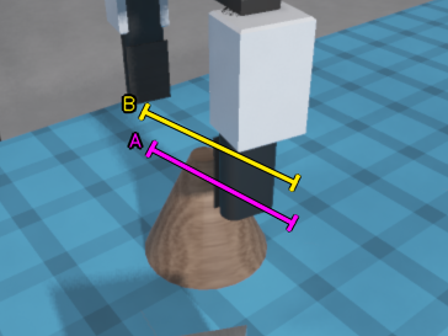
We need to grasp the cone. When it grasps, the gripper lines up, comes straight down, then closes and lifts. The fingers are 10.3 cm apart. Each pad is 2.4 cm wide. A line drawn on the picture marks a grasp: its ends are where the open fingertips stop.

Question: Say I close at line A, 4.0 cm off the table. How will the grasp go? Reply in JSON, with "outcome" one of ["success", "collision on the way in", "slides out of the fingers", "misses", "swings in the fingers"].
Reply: {"outcome": "success"}
